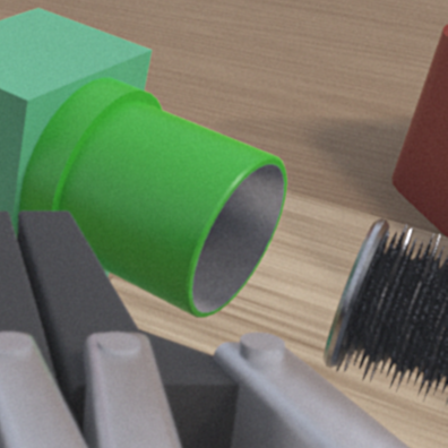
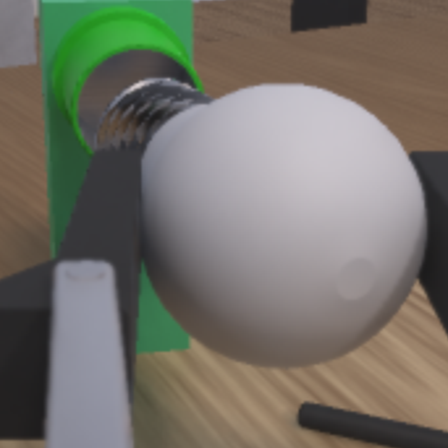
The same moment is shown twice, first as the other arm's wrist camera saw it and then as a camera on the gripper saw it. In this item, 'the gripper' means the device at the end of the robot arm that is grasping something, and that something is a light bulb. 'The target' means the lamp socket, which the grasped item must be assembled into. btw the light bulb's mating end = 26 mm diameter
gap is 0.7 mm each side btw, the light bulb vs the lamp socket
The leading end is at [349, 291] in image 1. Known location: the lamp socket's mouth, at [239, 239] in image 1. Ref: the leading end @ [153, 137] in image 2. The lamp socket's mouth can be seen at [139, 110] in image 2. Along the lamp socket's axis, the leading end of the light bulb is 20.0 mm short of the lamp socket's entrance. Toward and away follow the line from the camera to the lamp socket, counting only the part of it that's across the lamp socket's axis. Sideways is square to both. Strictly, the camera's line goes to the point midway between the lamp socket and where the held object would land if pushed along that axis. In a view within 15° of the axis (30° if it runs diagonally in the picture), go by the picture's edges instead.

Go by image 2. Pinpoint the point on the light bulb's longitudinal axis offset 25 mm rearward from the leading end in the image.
[203, 173]
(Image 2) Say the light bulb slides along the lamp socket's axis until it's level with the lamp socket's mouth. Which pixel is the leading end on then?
[139, 111]
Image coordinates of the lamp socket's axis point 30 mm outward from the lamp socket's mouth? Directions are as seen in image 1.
[410, 318]
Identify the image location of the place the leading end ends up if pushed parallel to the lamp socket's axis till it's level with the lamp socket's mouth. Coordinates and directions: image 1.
[239, 240]
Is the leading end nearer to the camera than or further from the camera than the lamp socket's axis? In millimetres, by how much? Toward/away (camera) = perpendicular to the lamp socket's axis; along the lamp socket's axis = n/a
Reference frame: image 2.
0.2 mm further
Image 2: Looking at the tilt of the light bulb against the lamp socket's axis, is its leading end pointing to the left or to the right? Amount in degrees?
11.7 degrees left
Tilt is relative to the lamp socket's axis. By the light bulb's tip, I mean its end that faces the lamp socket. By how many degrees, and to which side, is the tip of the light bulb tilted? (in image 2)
11.7° to the left
